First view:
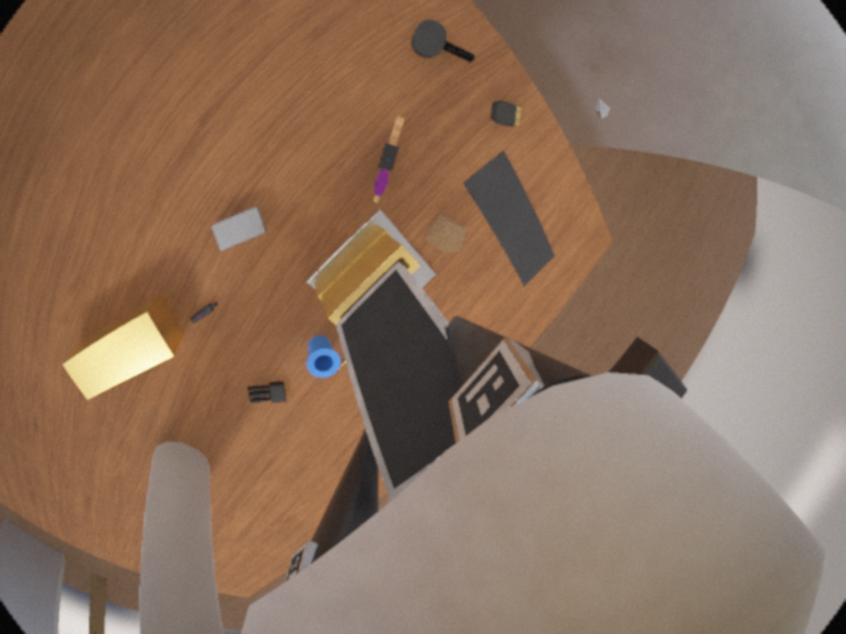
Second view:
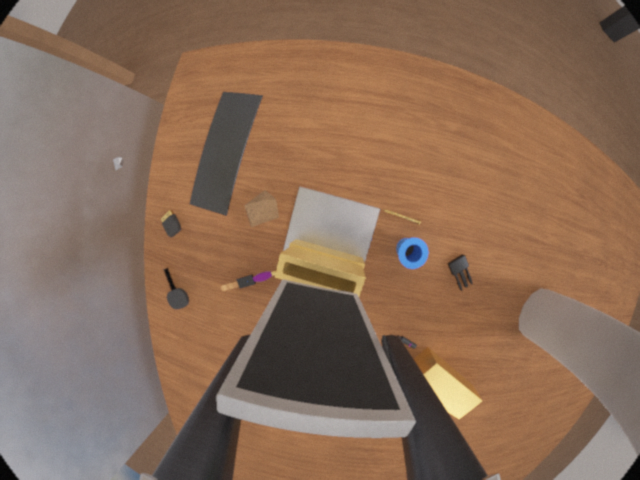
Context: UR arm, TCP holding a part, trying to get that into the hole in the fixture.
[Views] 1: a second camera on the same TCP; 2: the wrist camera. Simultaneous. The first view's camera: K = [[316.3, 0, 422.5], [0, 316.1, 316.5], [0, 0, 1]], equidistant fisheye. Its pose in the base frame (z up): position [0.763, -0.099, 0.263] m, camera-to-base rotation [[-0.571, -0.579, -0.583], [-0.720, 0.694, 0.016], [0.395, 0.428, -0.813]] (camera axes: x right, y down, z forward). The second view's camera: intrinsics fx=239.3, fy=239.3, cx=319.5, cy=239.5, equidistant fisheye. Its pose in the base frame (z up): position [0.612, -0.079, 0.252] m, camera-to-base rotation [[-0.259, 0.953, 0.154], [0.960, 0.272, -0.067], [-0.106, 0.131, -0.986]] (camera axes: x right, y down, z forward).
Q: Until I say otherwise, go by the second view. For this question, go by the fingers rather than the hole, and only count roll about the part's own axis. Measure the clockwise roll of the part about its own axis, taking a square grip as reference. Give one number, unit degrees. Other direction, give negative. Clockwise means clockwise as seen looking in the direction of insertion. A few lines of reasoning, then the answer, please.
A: Across its tip, its midline runs from (281, 284) to (356, 298)
Square in the fingers, that would run from (280, 291) to (357, 291)
So it's rolled about 12° clockwise
Answer: 12

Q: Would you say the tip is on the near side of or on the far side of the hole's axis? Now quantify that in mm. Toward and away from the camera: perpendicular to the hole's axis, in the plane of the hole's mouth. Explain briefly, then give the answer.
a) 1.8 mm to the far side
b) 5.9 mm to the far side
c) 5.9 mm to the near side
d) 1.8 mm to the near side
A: The second view: tip at (319, 292), hole at (319, 278)
The first view: tip at (370, 297), hole at (374, 291)
Let g be the gap along the axis, d the offset away from the second view's camera, and s the offset to the right in the second view
s ≈ 3.6 mm
In the second view it looks 9.7 mm out along the axis: 0.31 g + 0.95 d - 0.03 s = 9.7
In the first view it looks 1.2 mm out along the axis: 0.45 g - 0.89 d + 0.09 s = 1.2
Solving: g = 13.6 mm, d = 5.9 mm
Answer: b

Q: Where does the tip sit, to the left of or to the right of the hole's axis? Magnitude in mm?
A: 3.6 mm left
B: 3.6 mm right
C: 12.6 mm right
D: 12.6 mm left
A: B

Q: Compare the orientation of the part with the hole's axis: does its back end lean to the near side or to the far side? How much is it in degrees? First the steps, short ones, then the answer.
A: Tip at (319, 292)
50 mm back along its center line: (319, 320)
If it were straight, that would be at (309, 322)
The difference has a component of 5.1 px to the near side
At about 1.61 px/mm, that's 5.1 / 1.61 = 3.2 mm
Its back end leans asin(3.2 / 50) = 4° that way, so its tip points to the far side
Answer: Near side, 4°

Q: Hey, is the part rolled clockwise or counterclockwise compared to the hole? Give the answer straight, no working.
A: Counterclockwise

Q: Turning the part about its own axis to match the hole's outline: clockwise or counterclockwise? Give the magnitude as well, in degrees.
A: Clockwise, 3°

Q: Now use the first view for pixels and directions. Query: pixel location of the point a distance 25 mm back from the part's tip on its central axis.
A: (380, 318)

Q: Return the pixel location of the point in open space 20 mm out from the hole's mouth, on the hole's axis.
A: (383, 303)

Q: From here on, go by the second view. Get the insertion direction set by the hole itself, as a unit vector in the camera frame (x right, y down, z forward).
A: [0.11, -0.13, 0.99]

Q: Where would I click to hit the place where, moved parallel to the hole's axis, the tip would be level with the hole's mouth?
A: (321, 286)

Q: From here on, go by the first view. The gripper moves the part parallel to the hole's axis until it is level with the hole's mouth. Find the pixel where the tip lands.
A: (365, 289)
